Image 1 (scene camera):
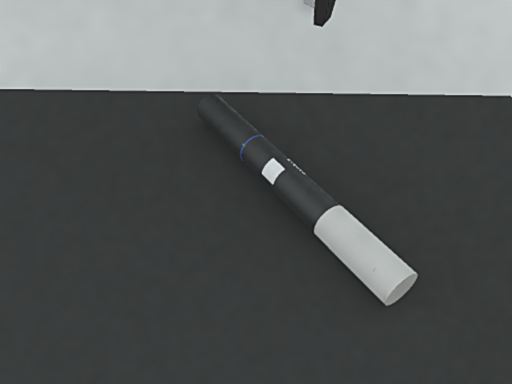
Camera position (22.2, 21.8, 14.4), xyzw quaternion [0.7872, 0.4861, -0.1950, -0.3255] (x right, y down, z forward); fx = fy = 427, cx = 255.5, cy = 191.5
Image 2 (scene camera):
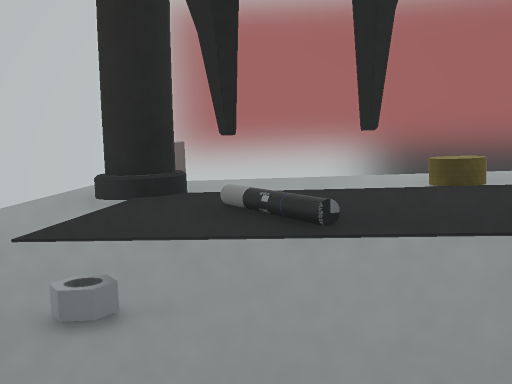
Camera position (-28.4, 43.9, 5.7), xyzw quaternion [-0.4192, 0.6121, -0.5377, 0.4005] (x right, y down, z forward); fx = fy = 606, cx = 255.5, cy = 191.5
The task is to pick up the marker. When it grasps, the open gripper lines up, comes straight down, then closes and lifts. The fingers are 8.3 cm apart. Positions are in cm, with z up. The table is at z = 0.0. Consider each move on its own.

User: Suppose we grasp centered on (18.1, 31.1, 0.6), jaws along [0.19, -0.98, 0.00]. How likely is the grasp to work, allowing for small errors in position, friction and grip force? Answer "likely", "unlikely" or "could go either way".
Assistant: unlikely

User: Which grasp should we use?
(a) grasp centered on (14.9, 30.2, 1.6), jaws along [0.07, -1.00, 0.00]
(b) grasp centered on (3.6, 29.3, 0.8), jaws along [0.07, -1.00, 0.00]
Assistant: (b)

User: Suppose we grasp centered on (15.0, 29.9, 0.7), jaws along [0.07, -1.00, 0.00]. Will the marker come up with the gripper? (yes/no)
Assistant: yes

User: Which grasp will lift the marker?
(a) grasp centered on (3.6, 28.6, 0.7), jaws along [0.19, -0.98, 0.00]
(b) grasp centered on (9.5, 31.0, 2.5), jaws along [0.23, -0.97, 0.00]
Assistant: (a)

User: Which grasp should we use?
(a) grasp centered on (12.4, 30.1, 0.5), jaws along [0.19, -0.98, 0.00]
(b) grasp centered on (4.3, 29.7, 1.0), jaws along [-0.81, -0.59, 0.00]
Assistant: (a)

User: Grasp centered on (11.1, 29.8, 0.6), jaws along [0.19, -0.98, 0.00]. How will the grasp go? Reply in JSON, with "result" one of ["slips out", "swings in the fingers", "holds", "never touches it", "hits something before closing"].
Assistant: {"result": "holds"}
